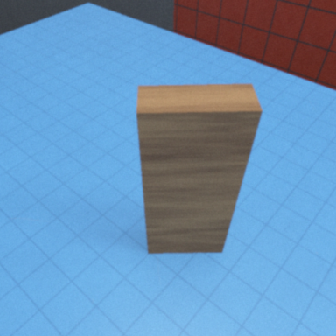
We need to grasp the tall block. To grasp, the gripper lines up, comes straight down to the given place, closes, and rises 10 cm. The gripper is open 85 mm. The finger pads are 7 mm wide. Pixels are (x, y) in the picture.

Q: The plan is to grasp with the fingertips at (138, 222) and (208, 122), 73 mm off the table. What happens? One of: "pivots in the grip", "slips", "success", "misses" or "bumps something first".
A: success
